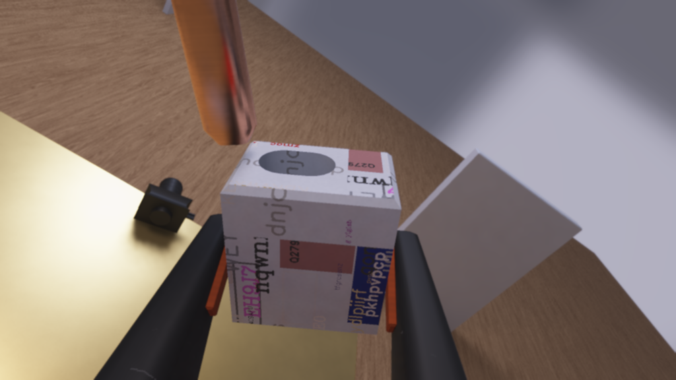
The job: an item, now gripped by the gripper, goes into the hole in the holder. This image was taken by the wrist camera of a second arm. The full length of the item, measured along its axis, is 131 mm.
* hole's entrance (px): (297, 162)
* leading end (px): (233, 141)
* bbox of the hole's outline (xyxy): [258, 150, 335, 176]
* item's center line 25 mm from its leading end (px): (209, 29)
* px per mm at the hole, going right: 4.3
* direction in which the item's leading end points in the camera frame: [0.06, 0.86, 0.50]
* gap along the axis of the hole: 1.8 mm
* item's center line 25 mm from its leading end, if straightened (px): (226, 29)
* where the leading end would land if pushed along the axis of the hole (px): (234, 148)
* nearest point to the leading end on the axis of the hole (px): (297, 155)
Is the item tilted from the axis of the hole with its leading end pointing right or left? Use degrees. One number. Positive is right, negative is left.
+8
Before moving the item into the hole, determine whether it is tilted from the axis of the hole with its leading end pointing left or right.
right
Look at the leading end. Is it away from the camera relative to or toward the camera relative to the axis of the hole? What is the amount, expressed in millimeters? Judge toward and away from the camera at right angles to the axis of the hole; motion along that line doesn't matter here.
away, 7.7 mm
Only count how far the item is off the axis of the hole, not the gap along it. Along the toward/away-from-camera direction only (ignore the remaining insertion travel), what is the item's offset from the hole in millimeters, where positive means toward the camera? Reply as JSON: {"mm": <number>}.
{"mm": -7.7}
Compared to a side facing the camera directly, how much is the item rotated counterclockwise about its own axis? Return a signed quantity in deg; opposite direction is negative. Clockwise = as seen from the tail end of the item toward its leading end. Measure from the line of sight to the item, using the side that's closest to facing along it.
-20
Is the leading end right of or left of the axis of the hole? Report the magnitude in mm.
left, 14.6 mm
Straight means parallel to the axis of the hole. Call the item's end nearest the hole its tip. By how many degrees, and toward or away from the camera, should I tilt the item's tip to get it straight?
2 degrees, away from the camera.
